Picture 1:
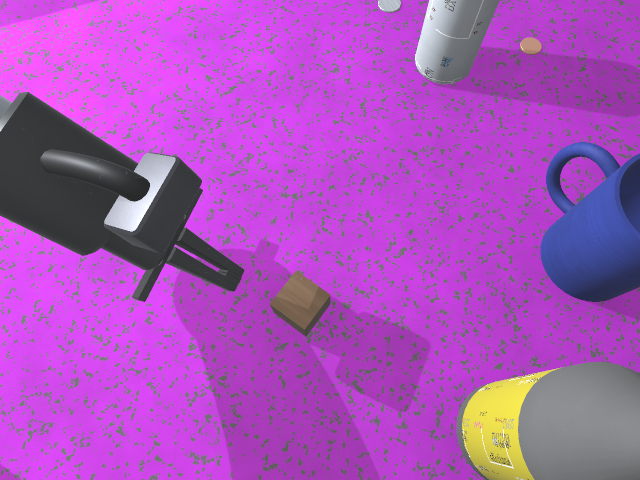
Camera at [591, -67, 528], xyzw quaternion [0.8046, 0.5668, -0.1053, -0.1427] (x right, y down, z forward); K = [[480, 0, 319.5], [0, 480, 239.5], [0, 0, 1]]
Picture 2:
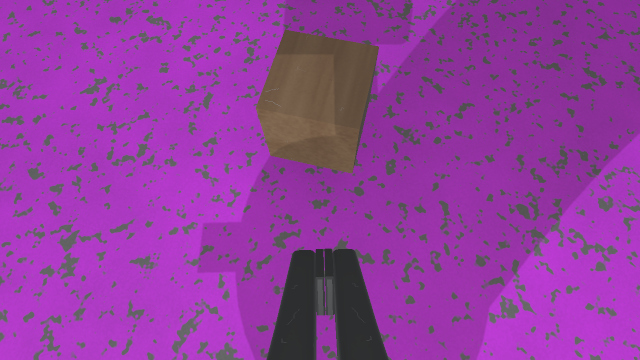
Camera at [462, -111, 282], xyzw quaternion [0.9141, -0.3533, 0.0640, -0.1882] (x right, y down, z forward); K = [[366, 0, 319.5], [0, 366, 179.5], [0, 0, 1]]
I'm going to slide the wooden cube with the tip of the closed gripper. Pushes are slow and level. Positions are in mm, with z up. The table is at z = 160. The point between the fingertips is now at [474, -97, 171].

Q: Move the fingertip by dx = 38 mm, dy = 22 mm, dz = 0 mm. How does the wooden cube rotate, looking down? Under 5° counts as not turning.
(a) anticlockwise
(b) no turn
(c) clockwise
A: a
